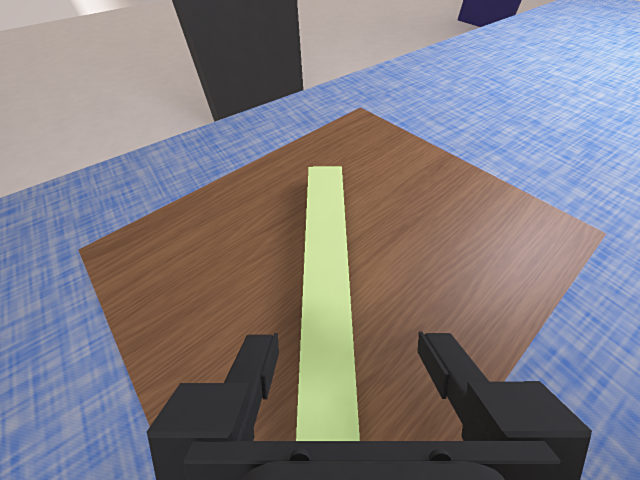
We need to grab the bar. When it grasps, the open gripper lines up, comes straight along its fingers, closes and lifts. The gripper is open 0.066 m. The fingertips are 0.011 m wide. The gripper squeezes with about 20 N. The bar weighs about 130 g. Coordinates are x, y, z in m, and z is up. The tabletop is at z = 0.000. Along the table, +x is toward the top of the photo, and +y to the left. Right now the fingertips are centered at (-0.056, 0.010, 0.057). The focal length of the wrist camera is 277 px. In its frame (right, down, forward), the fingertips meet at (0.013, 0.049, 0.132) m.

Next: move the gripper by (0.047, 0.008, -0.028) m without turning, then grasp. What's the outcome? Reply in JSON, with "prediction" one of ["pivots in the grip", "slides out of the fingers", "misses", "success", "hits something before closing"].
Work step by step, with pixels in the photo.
Open fingertips: (278, 282) and (379, 281)
Their height above the table: 0.029 m
Way in: clear.
Between the pads: nothing. They close 0.007 m to the side of it.
Answer: {"prediction": "misses"}
